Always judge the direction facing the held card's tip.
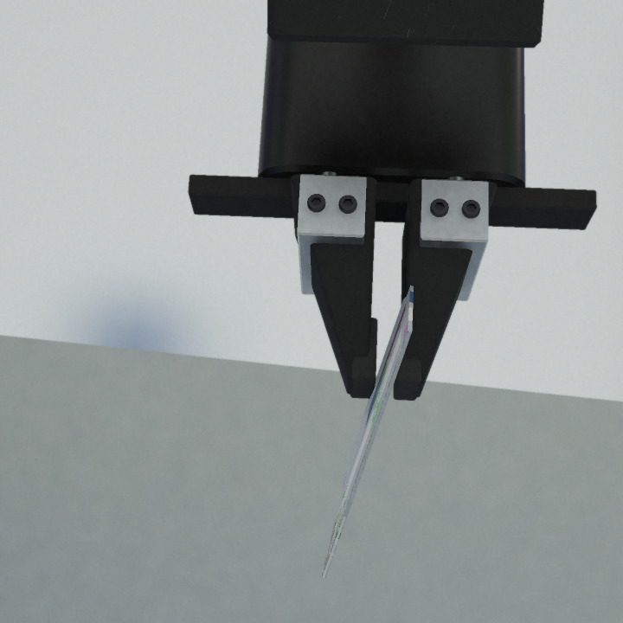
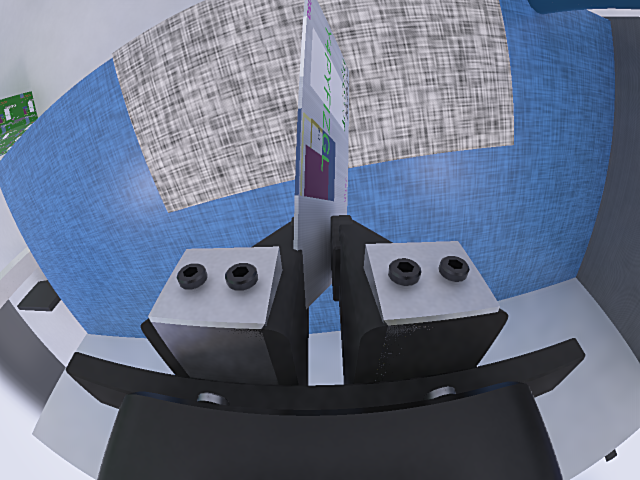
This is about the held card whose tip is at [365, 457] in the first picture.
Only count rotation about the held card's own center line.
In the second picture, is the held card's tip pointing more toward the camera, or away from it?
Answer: Away
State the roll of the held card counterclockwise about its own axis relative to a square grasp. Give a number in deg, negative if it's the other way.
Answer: -16.2
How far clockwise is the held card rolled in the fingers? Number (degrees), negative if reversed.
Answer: 16.2
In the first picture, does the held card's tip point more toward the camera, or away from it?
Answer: Toward
